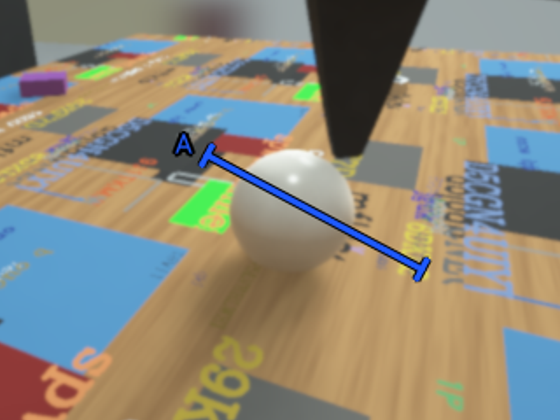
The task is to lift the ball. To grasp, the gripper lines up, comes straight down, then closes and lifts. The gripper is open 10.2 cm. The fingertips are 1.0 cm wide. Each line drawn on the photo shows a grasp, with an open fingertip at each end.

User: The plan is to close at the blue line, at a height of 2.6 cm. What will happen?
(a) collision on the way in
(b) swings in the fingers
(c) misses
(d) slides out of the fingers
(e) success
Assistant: e
